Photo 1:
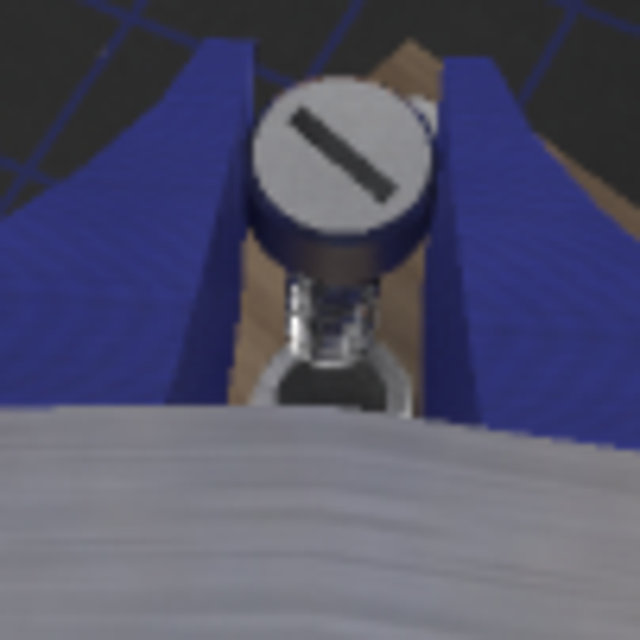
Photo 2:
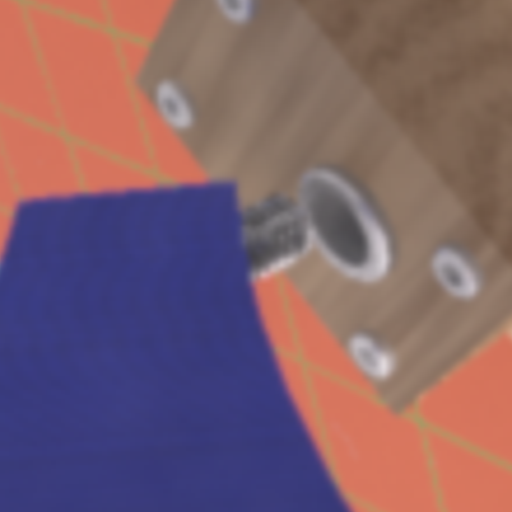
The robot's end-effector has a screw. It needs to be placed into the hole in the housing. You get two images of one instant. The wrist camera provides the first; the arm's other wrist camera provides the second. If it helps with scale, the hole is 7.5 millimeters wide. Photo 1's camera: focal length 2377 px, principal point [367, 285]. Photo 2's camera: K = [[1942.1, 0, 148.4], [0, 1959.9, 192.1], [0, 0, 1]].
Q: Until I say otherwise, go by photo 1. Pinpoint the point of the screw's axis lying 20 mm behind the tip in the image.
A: [340, 178]
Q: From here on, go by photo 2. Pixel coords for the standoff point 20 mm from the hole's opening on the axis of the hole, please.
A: [158, 354]
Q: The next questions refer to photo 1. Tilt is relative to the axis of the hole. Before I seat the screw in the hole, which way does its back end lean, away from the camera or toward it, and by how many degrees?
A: Toward the camera, by 2 degrees.
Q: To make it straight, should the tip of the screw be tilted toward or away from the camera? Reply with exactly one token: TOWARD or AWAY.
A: TOWARD
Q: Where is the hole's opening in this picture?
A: [330, 400]
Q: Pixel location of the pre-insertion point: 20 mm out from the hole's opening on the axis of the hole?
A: [294, 254]
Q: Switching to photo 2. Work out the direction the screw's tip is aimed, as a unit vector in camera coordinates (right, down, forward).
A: [0.78, -0.38, 0.49]
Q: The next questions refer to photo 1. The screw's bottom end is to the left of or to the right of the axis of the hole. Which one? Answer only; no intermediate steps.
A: Right
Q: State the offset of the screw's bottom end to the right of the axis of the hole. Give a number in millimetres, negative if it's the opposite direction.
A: +1
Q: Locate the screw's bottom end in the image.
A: [329, 330]
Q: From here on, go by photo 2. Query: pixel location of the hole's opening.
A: [338, 228]
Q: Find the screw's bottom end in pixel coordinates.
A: [290, 223]
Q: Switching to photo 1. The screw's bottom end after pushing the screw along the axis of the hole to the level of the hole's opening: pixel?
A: [332, 343]
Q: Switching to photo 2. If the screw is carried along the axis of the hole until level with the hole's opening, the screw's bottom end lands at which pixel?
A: [305, 213]
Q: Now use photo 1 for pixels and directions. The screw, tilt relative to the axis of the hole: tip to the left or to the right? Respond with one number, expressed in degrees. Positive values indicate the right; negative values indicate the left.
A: -8
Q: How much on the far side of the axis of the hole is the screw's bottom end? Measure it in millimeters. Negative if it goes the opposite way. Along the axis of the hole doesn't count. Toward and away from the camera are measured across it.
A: +4
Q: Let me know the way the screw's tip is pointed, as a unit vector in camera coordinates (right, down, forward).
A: [-0.05, 0.46, 0.89]
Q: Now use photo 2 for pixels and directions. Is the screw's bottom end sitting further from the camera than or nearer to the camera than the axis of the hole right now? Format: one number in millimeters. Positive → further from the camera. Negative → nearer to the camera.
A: +3
